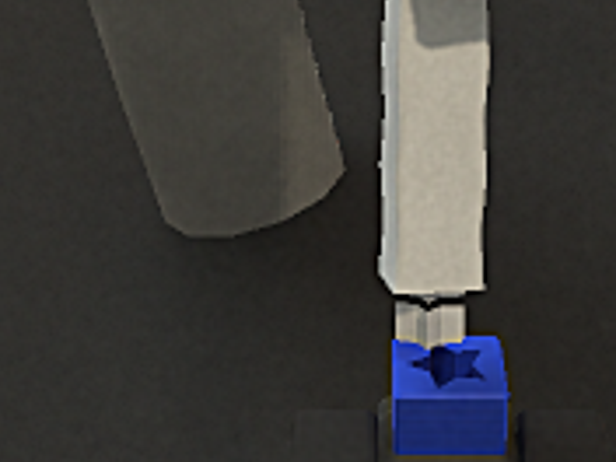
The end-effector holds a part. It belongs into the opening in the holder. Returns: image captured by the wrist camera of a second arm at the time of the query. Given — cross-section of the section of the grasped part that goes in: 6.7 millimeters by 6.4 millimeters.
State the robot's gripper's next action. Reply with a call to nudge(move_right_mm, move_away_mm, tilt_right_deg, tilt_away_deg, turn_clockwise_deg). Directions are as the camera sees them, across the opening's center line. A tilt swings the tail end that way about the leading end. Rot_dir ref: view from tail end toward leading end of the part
nudge(2.0, 0.9, 0, -13, 11)
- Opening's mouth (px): (448,364)
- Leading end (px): (429,338)
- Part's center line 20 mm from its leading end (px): (433,143)
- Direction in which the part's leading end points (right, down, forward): [0.00, 0.98, 0.20]
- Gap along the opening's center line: 3.7 mm
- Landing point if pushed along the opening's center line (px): (429,368)
